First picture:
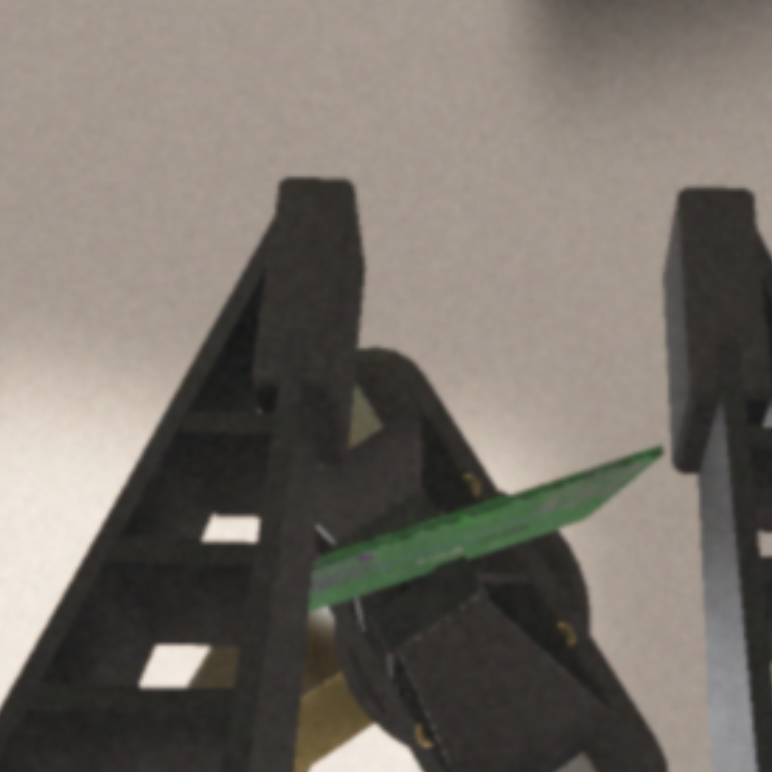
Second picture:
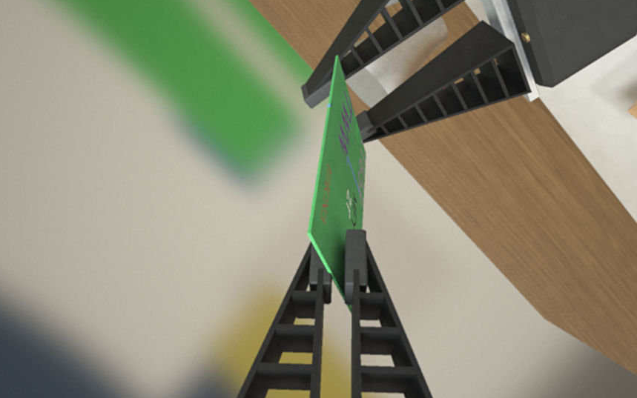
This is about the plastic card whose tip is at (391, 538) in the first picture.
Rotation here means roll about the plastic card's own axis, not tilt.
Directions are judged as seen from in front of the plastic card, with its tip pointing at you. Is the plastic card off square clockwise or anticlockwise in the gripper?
Clockwise
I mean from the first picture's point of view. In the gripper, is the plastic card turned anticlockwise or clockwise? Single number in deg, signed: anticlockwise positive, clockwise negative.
-16
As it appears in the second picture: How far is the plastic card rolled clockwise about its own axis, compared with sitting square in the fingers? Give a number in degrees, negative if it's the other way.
-16
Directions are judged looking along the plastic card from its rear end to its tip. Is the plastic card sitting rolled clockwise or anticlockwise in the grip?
Anticlockwise
